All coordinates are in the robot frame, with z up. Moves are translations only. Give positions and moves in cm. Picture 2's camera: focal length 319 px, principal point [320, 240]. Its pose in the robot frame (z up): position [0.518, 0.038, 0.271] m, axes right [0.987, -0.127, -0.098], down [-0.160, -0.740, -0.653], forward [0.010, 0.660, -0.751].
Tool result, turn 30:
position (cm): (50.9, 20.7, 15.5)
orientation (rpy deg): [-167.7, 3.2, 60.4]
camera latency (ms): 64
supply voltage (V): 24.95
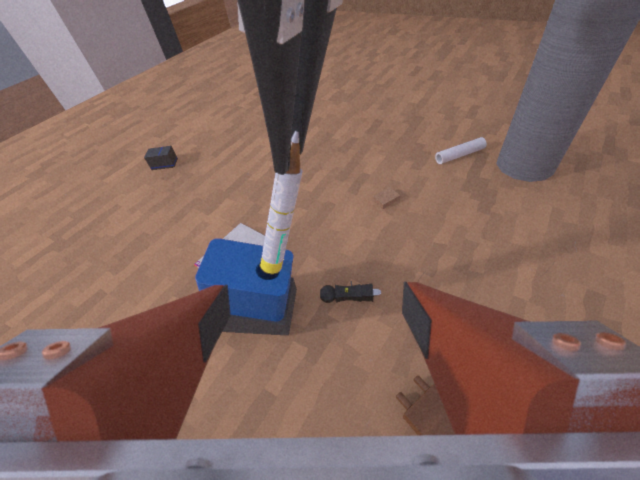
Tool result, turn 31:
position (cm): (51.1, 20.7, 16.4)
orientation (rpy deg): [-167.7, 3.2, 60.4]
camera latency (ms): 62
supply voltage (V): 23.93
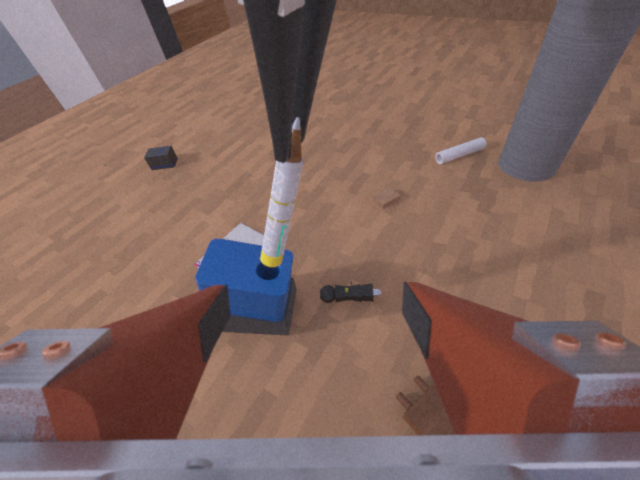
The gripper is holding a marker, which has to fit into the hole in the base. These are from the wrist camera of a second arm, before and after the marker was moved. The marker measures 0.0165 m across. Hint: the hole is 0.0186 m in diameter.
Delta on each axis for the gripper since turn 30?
(0.2, 0.0, 0.9)
